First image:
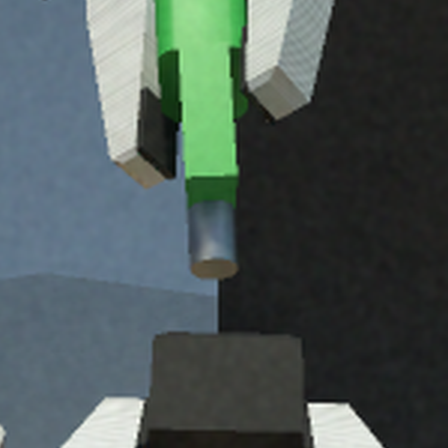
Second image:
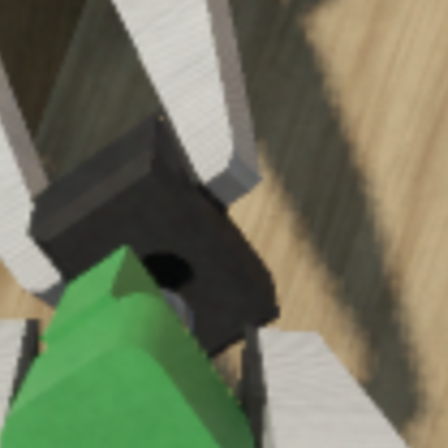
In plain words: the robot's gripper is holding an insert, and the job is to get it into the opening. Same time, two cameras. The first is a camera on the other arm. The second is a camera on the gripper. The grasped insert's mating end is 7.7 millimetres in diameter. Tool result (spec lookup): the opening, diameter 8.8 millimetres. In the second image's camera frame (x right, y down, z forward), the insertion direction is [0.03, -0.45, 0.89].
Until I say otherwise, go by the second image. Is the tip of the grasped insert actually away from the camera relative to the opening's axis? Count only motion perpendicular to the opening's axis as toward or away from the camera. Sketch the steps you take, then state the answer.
The second image: leading end at (159, 322), opening at (162, 283)
The first image: leading end at (214, 269), opening at (222, 381)
Let g be the gap along the axis, d the offset away from the second image's camera, and s the offset to the right in the second image
s ≈ -0.3 mm
In the second image it looks 4.4 mm out along the axis: 0.4 g + 0.92 d = 4.4
In the first image it looks 17.3 mm out along the axis: 0.86 g - 0.41 d - 0.3 s = 17.3
Solving: g = 18.5 mm, d = -3.2 mm
Final answer: no
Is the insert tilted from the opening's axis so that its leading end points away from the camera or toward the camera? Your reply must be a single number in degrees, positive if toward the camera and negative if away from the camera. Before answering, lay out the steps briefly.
If it were straight, the insert would be seen about 25° from end-on
It's seen about 14° from end-on
Its rear end leans 25 - 14 = 11° toward the camera, so its leading end points away from the camera
Final answer: -11
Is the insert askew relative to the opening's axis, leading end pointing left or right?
right
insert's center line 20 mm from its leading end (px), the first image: (207, 156)
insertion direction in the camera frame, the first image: [-0.03, 0.90, -0.44]
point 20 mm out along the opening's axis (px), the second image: (161, 354)
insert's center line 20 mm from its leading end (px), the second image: (150, 369)
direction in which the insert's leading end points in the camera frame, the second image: [0.08, -0.26, 0.96]
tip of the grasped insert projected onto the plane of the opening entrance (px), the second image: (160, 260)
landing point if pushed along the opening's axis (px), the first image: (211, 371)
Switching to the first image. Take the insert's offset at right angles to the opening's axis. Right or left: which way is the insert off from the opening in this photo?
It's off to the left.
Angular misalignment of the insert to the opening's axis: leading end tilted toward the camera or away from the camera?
away
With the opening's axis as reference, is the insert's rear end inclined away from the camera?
no
